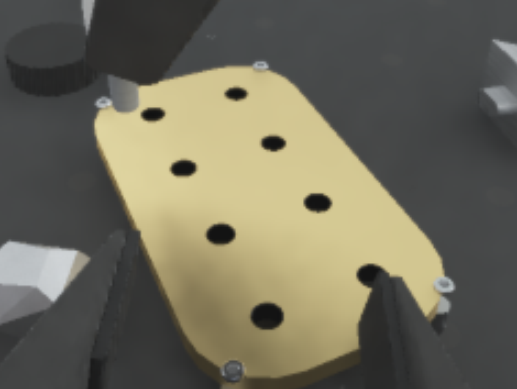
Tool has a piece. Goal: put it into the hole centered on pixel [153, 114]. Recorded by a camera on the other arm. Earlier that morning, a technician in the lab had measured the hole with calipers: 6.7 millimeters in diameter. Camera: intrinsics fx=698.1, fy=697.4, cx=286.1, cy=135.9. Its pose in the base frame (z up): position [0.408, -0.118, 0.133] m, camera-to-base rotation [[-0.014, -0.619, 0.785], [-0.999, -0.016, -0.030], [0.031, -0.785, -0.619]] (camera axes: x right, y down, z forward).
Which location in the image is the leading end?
(126, 105)

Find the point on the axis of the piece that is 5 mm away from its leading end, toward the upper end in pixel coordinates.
(123, 88)

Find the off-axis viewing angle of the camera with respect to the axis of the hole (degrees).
53.9°

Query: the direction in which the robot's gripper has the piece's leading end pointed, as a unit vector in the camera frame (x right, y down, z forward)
[-0.04, 0.77, 0.64]

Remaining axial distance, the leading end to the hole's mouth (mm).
20.4 mm

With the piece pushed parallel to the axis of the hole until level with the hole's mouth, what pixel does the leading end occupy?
(135, 169)

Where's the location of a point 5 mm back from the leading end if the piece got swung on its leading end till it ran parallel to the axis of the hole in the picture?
(123, 88)

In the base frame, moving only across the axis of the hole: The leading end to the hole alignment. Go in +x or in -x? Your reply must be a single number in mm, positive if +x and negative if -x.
+24.0

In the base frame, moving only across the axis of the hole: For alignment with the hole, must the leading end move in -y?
Yes

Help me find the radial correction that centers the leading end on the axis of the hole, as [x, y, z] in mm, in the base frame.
[24.0, -1.3, 0.0]

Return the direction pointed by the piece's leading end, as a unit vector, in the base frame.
[0.03, 0.00, -1.00]

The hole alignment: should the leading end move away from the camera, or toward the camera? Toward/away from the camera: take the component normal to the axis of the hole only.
Away

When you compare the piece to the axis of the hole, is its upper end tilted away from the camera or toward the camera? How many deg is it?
Unclear from this view: probably between 7.0° toward and 22.0° away. I'd look again from closer, or from another side.
